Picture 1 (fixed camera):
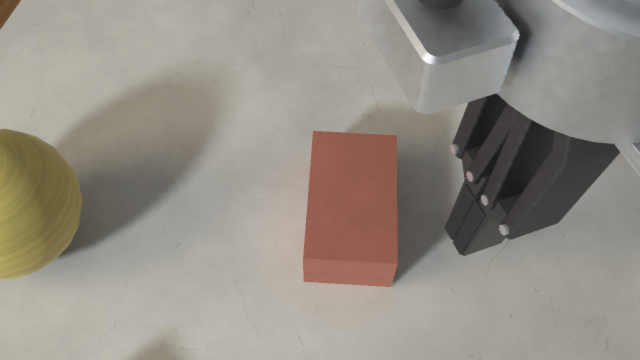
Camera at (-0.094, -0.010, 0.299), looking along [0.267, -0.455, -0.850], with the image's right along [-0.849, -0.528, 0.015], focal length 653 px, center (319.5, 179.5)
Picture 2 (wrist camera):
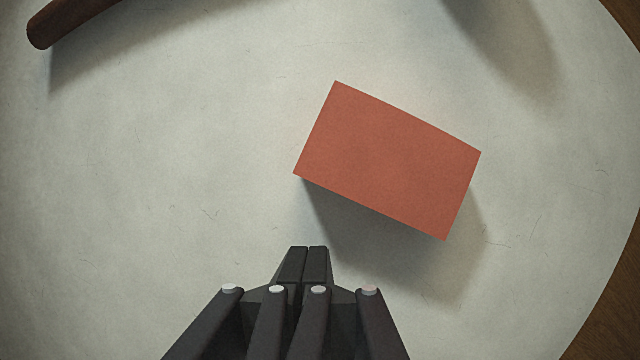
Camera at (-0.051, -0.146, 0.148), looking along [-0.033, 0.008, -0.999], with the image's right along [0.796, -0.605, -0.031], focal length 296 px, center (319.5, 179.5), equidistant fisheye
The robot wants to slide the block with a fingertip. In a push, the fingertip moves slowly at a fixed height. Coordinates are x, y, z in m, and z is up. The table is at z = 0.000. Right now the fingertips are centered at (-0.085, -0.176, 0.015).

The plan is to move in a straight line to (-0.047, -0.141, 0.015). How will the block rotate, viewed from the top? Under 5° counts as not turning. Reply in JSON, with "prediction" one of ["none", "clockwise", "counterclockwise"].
{"prediction": "clockwise"}

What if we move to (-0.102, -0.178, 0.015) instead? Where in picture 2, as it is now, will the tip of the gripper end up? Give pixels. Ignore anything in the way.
(283, 293)

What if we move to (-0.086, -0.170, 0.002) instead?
(302, 256)
